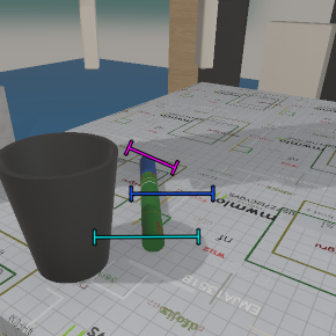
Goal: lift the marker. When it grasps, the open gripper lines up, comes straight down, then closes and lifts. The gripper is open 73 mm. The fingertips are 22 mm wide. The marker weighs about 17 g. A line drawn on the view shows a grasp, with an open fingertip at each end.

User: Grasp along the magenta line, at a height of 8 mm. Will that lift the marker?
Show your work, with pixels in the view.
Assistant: Open fingertips: [128, 147] and [174, 167]
Way in: clear.
The fingers overlap it by 8 mm from their tips.
They only catch its edge, so the first finger pushes it aside.
Answer: No.
